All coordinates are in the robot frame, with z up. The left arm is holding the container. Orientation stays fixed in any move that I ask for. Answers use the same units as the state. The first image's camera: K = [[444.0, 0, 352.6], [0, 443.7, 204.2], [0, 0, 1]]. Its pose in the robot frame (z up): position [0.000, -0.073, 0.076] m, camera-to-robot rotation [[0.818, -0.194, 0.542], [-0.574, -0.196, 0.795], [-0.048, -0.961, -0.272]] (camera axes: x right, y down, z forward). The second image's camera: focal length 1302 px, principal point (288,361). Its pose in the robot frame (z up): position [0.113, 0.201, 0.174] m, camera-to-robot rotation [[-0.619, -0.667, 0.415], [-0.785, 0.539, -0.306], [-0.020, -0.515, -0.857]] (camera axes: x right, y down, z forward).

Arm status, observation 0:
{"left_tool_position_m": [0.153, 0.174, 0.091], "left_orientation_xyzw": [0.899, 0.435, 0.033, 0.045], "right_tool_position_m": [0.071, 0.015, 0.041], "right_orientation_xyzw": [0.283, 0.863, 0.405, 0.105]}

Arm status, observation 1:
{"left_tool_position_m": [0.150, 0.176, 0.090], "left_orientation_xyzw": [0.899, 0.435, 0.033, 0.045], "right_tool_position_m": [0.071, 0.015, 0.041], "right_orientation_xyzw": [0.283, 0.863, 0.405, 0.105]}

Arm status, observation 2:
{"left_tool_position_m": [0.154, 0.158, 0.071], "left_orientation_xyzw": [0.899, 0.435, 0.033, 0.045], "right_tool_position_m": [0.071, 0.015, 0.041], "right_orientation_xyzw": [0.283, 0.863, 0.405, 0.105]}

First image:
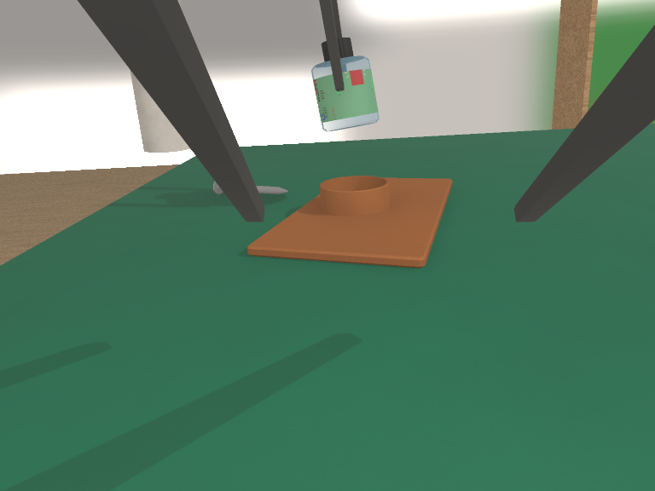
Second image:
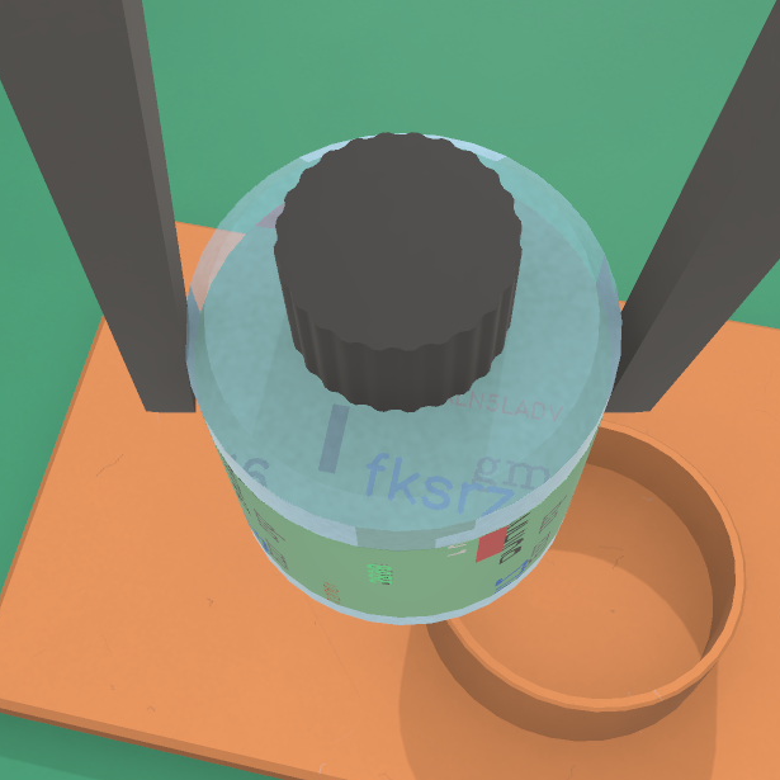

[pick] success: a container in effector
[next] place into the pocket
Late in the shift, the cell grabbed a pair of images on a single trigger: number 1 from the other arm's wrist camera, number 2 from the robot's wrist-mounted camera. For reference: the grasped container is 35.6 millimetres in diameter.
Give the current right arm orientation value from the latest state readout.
[0.283, 0.863, 0.405, 0.105]
